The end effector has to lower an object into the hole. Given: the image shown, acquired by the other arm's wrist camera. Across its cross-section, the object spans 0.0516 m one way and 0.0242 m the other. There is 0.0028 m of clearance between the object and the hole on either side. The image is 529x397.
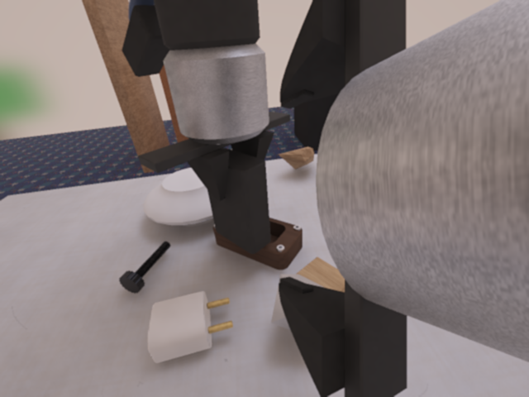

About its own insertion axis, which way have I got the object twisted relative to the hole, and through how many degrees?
Clockwise, through 10 degrees.
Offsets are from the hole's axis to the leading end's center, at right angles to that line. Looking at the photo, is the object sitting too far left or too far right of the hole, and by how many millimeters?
Too far left, 12 mm
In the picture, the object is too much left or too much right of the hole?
Too much left
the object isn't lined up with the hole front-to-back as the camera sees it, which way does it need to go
back, away from the camera
